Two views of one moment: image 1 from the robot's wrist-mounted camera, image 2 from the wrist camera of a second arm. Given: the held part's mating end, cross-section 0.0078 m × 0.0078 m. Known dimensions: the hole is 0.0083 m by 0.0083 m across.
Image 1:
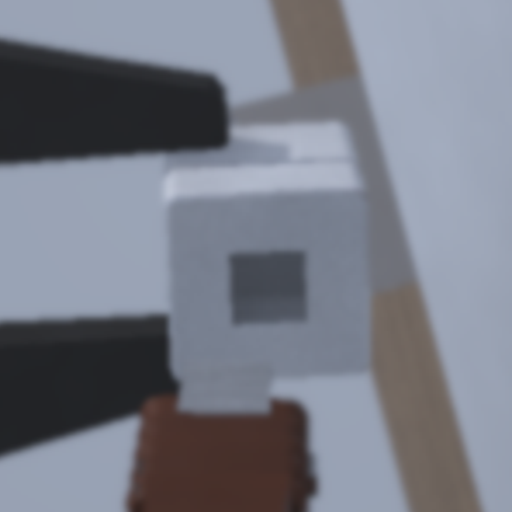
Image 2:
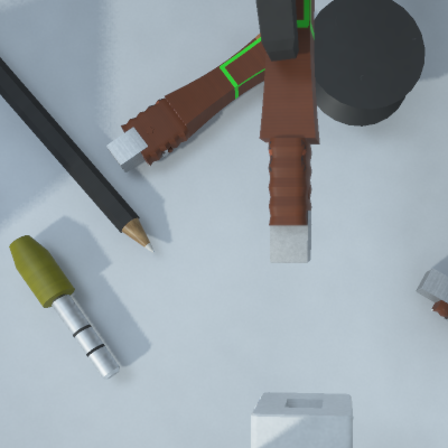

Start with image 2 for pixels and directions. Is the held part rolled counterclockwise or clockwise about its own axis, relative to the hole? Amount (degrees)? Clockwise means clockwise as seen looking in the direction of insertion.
Clockwise, 2°
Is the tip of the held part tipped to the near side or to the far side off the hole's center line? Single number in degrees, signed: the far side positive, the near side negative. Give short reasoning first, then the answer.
Tip at (291, 261)
30 mm back along its center line: (290, 113)
If it were straight, that would be at (291, 114)
The difference has a component of 2.0 px to the near side
At about 1.08 px/mm, that's 2.0 / 1.08 = 1.9 mm
Its back end leans asin(1.9 / 30) = 4° that way, so its tip points to the far side
Answer: +4
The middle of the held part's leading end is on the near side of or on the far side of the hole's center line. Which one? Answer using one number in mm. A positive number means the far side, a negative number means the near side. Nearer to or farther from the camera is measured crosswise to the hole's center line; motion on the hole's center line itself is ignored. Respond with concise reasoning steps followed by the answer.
Image 2: tip at (291, 261), hole at (304, 403)
Image 1: tip at (227, 398), hole at (268, 287)
Let g be the gap along the axis, d the offset away from image 2's camera, and s the offset to the right in image 2
s ≈ -3.1 mm
In image 2 it looks 29.7 mm out along the axis: 0.97 g + 0.24 d = 29.7
In image 1 it looks -4.8 mm across the axis (right is positive): 1.0 d = -4.8
Solving: g = 31.8 mm, d = -4.8 mm
Answer: -4.8
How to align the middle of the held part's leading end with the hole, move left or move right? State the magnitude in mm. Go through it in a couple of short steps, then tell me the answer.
Tip at (291, 261), hole at (304, 403)
Gap along the axis ≈ 31.8 mm
Pushed straight in, it lands at (290, 408)
Its miss has a component of 13.9 px left
Scale that way ≈ 4.5 px/mm
Offset = 13.9 / 4.5 = 3.1 mm
Answer: Right, 3.1 mm
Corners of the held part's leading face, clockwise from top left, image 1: (185, 358), (271, 359), (270, 437), (185, 436)
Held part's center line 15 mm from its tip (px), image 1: (221, 478)
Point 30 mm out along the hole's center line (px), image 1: (283, 414)
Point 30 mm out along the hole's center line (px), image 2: (305, 269)
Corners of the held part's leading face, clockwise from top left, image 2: (269, 263), (275, 260), (311, 260), (307, 263)
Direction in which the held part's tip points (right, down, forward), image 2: [0.00, 0.98, 0.19]
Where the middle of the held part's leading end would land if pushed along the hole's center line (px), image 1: (220, 266)
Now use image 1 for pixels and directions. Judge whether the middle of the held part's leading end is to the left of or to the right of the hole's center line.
Left
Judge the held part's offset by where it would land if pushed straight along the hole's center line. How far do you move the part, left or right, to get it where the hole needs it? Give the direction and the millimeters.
4.9 mm right
